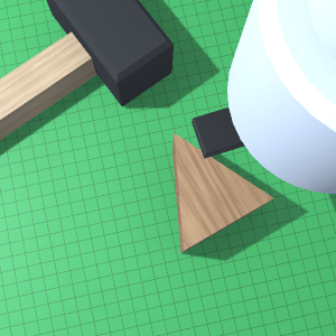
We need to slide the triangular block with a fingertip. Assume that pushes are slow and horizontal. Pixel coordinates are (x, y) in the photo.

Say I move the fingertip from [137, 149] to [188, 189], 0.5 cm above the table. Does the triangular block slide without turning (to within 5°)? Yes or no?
No
